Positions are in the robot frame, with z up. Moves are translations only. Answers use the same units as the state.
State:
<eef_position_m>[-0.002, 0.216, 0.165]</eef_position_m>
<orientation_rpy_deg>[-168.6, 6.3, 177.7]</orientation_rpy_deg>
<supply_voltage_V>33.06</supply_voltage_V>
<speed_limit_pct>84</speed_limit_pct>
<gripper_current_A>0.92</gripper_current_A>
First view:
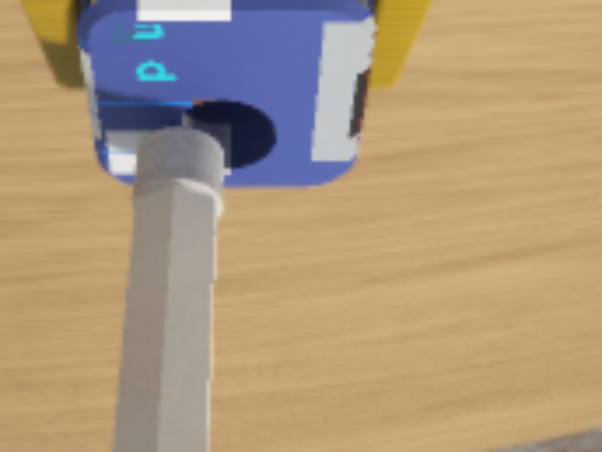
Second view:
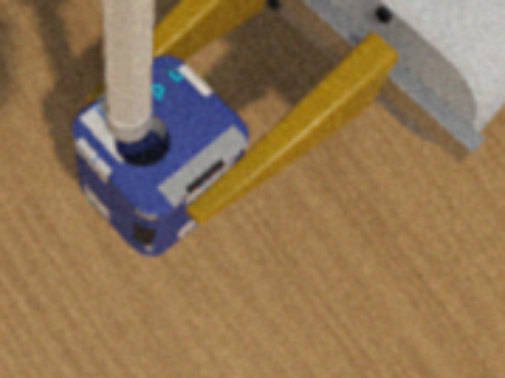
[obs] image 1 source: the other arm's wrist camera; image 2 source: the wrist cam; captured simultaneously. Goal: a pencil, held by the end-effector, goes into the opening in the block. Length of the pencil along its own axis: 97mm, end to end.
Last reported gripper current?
0.92 A
